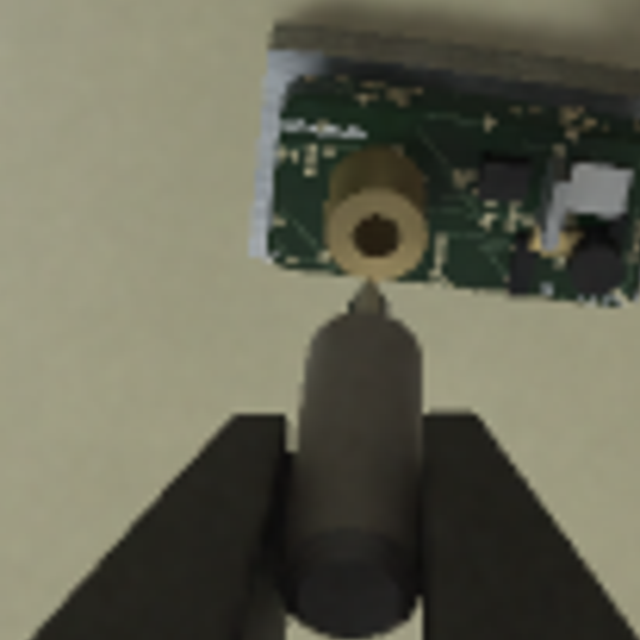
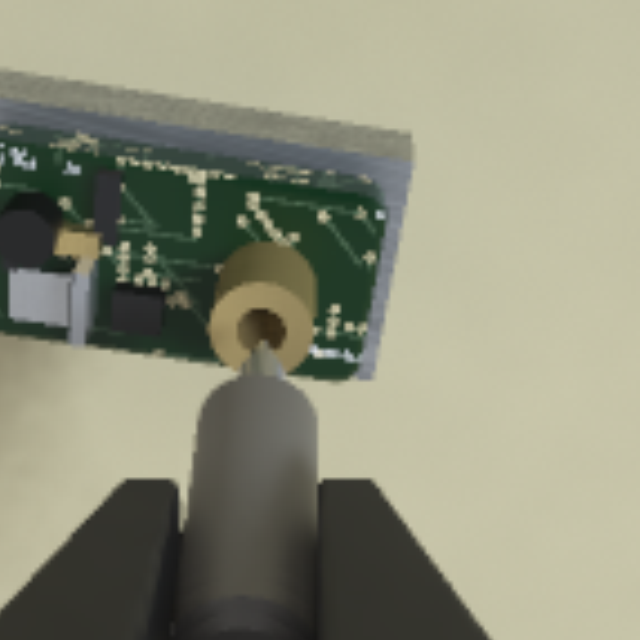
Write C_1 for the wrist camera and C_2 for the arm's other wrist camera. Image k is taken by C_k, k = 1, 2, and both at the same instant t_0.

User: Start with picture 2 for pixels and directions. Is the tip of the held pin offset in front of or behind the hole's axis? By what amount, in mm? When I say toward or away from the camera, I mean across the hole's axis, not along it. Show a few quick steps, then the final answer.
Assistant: Picture 2: tip at (263, 342), hole at (261, 331)
Picture 1: tip at (370, 280), hole at (376, 236)
Let g be the gap along the axis, d the offset away from picture 2's camera, and s the offset to the right in picture 2
s ≈ 0.5 mm
In picture 2 it looks 1.3 mm out along the axis: 0.43 g + 0.9 d = 1.3
In picture 1 it looks 5.5 mm out along the axis: 0.46 g - 0.88 d - 0.11 s = 5.5
Solving: g = 7.8 mm, d = -2.3 mm
Answer: in front, 2.3 mm
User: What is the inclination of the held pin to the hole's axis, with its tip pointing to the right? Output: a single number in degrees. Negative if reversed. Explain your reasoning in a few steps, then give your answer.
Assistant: Tip at (263, 342)
50 mm back along its center line: (247, 593)
If it were straight, that would be at (231, 579)
The difference has a component of 17.6 px to the right
At about 10.76 px/mm, that's 17.6 / 10.76 = 1.6 mm
Its tail end leans asin(1.6 / 50) = 2° that way, so its tip points to the left
Answer: -2
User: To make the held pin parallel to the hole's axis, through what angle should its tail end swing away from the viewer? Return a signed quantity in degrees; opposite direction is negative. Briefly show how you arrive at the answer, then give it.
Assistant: If it were straight, the held pin would be seen about 26° from end-on
It's seen about 28° from end-on
Its tail end leans 28 - 26 = 2° away from the viewer, so its tip points toward the viewer
Answer: -2
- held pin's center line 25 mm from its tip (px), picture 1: (363, 386)
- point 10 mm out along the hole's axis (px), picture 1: (376, 274)
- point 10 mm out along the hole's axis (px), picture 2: (256, 367)
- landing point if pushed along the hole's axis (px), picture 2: (267, 315)
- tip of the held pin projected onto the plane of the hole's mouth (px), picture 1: (370, 251)
